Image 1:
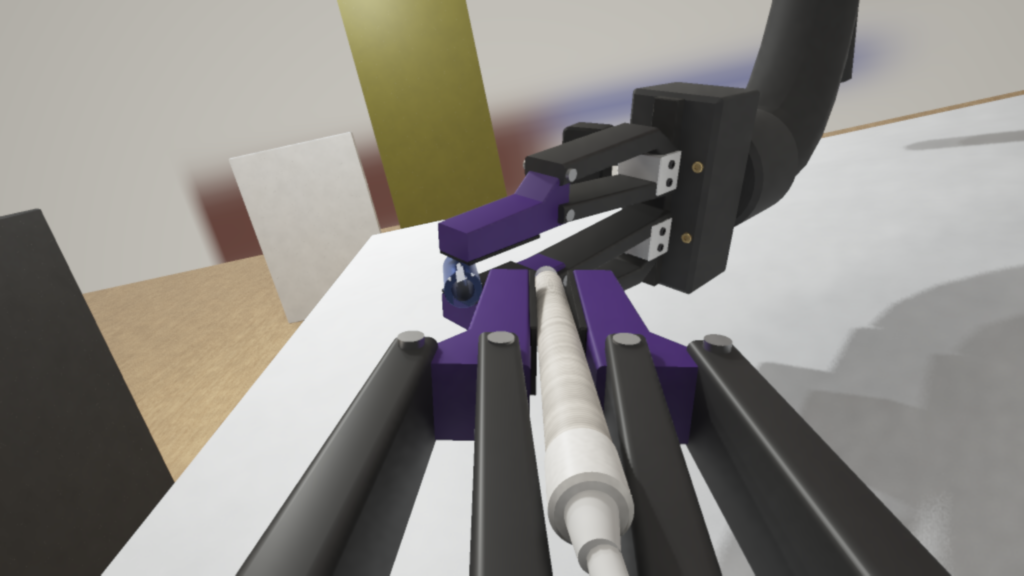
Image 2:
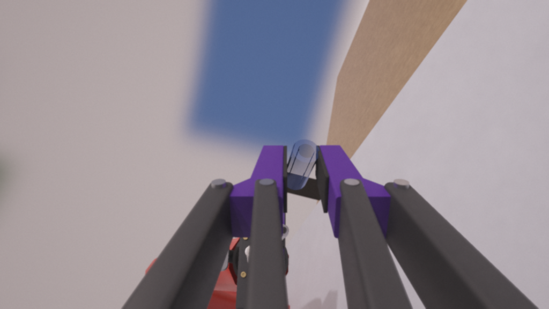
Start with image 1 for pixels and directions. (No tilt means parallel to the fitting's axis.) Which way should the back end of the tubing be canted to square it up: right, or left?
It should be canted right.
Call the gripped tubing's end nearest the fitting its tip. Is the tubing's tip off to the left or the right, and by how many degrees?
The right, 8.9°
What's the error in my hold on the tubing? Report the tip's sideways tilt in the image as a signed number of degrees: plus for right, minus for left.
8.9°
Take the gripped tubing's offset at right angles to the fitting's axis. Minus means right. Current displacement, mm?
25.3 mm
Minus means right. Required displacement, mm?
-25.3 mm
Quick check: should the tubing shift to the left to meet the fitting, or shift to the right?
It should shift to the right.
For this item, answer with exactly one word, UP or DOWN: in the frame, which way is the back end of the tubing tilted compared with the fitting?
UP
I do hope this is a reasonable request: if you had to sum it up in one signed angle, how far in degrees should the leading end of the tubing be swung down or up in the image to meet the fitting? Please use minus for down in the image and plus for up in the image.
+4.6°
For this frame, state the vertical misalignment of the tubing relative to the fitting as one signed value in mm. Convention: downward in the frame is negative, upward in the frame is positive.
-5.0 mm
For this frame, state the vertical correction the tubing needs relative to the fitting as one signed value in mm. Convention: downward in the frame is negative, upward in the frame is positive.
+5.0 mm
